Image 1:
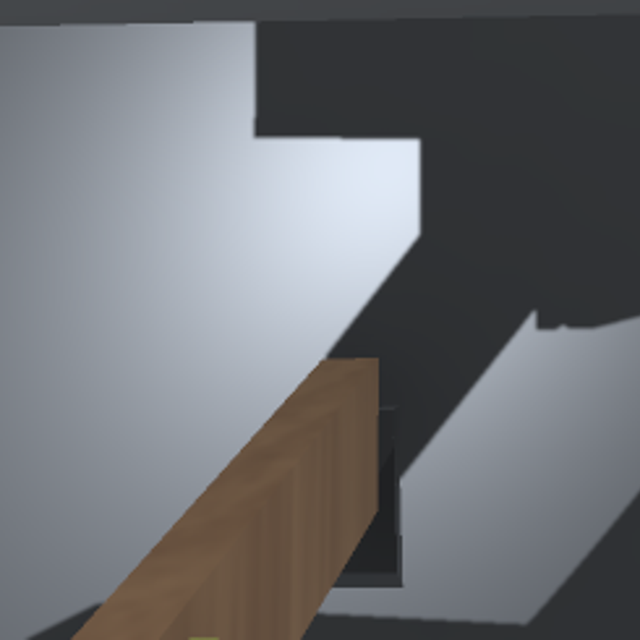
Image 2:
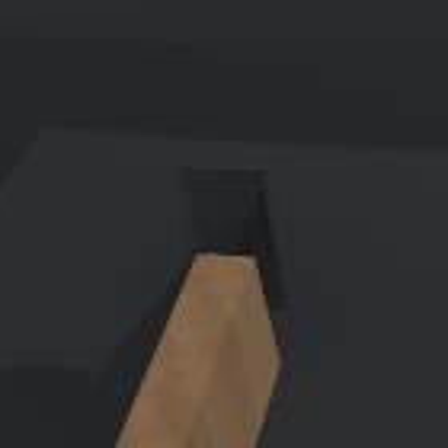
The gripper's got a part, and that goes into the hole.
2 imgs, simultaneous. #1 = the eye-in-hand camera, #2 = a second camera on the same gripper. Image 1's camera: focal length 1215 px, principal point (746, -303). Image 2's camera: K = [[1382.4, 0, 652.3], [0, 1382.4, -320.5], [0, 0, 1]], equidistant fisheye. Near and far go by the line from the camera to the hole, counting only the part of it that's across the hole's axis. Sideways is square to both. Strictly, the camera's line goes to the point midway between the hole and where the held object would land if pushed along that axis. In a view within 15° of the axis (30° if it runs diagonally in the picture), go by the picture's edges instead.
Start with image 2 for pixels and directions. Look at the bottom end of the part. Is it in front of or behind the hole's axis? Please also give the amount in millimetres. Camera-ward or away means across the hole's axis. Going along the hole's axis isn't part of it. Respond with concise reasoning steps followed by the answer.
Image 2: leading end at (239, 310), hole at (232, 246)
Image 1: leading end at (349, 435), hole at (354, 497)
Let g be the gap along the axis, d the offset away from image 2's camera, and s the offset to the right in image 2
s ≈ 2.5 mm
In image 2 it looks 4.6 mm out along the axis: 0.59 g + 0.81 d - 0.02 s = 4.6
In image 1 it looks -3.3 mm out along the axis: 0.6 g - 0.8 d + 0.07 s = -3.3
Solving: g = 0.9 mm, d = 5.1 mm
So: Behind, 5.1 mm
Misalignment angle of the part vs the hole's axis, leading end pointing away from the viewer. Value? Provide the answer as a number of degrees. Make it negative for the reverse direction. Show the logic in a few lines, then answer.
If it were straight, the part would be seen about 38° from end-on
It's seen about 46° from end-on
Its back end leans 46 - 38 = 8° away from the viewer, so its leading end points toward the viewer
So: -8
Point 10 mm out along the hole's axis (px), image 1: (304, 583)
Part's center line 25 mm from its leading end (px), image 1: (211, 624)
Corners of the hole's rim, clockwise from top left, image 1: (314, 415), (390, 415), (394, 579), (319, 578)
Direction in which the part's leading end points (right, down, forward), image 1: [0.01, 0.14, 0.99]
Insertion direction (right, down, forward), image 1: [0.05, 0.01, 1.00]
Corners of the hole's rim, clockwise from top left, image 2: (180, 172), (258, 174), (283, 315), (208, 312)
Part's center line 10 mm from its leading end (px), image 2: (208, 396)
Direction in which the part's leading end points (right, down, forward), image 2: [0.00, -0.28, 0.96]
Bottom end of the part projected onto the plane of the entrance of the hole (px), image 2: (242, 303)
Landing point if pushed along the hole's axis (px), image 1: (353, 428)
